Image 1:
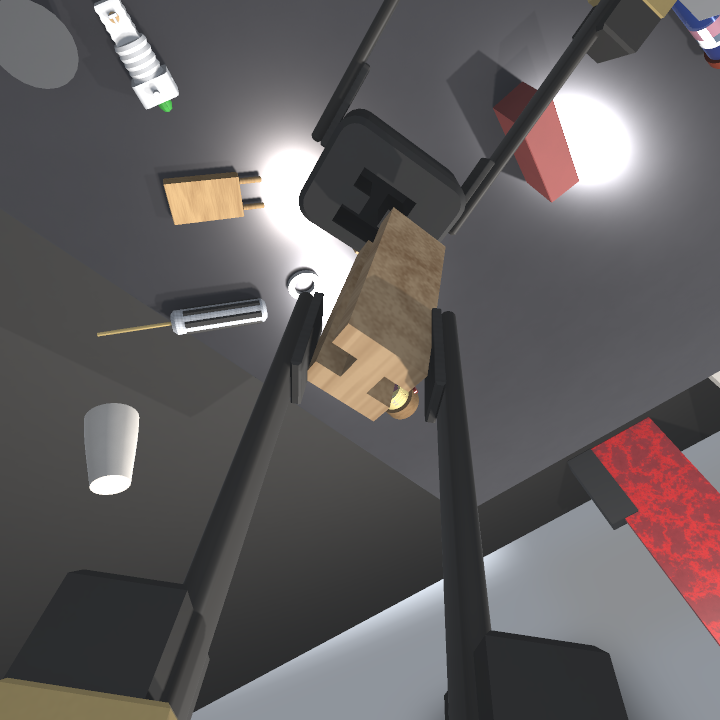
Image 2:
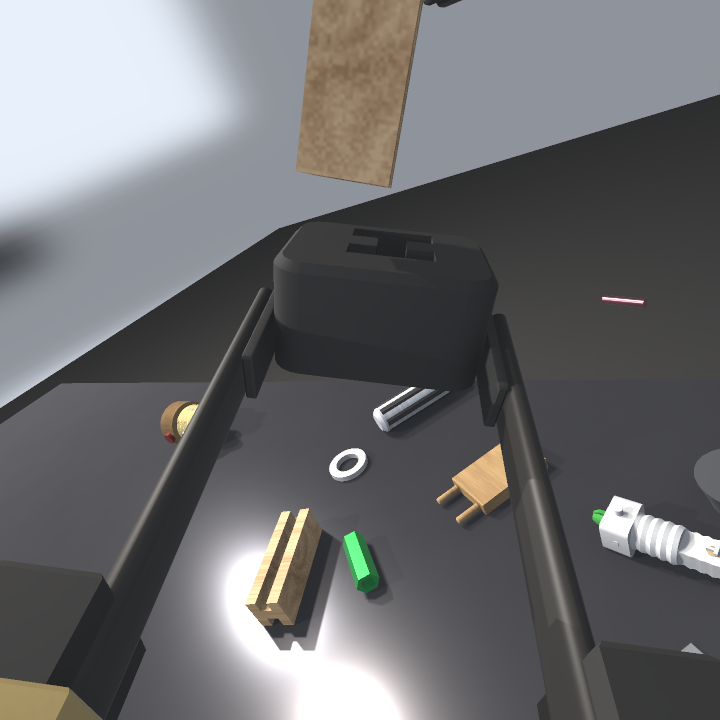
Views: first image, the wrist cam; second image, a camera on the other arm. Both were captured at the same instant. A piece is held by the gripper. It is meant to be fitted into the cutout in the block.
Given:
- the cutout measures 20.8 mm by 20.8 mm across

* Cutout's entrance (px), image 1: x=373, y=212
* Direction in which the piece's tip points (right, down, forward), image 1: [0.20, -0.63, 0.75]
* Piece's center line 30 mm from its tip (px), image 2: x=367, y=34
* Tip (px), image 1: x=400, y=250

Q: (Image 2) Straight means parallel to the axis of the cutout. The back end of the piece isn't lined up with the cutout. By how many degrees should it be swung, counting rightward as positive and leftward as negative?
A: -4°
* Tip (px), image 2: x=347, y=180

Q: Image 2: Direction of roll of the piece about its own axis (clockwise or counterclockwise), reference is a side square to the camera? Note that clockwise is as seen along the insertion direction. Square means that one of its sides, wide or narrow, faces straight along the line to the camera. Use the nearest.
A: Clockwise
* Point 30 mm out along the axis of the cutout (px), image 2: x=408, y=106
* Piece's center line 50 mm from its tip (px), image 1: x=371, y=345

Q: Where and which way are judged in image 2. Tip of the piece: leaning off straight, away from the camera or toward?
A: Toward
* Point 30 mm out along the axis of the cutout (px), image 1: x=370, y=241
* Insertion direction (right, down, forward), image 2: [-0.08, 0.86, 0.50]
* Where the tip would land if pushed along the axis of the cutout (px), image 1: x=399, y=237

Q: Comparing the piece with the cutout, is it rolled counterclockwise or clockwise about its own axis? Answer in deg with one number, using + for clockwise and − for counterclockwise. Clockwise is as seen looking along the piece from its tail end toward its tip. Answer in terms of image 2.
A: 2
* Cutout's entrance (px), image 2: x=392, y=243

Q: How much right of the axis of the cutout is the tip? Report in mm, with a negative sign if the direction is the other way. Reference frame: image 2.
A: -12

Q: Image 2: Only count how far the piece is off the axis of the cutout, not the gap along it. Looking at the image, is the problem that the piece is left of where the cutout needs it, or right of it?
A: It's left of it.
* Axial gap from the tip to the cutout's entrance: 13 mm
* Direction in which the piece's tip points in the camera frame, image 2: [-0.16, 0.93, 0.34]
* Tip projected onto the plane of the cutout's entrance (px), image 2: x=343, y=235

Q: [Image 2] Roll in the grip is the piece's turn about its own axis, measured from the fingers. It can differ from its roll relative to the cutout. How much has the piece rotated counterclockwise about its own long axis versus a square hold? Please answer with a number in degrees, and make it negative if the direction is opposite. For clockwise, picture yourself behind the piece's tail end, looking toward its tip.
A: -28

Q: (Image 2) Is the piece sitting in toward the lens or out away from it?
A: out

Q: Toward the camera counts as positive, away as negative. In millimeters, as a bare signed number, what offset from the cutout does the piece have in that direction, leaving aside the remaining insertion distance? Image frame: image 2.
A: -3

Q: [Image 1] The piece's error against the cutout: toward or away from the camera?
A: Away

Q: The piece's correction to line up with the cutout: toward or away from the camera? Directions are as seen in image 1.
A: Toward
